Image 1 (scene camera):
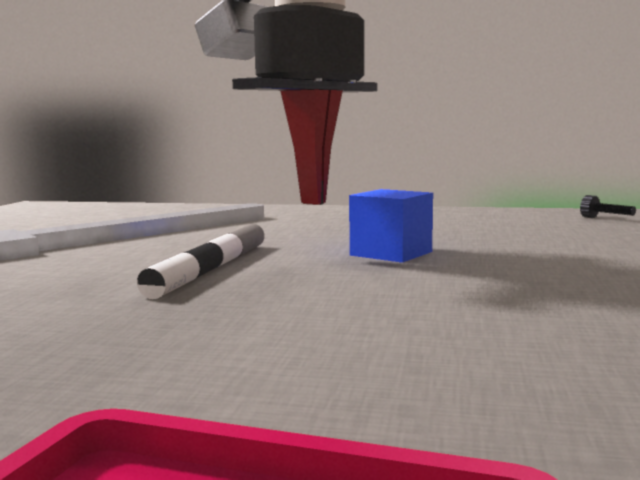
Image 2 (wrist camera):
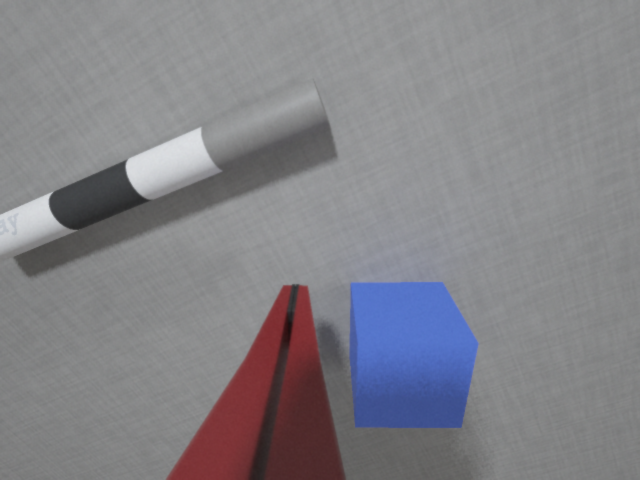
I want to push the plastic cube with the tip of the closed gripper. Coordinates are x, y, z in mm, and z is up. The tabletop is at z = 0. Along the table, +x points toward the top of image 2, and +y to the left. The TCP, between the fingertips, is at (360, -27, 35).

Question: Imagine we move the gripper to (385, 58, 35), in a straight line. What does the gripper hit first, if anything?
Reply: Nothing
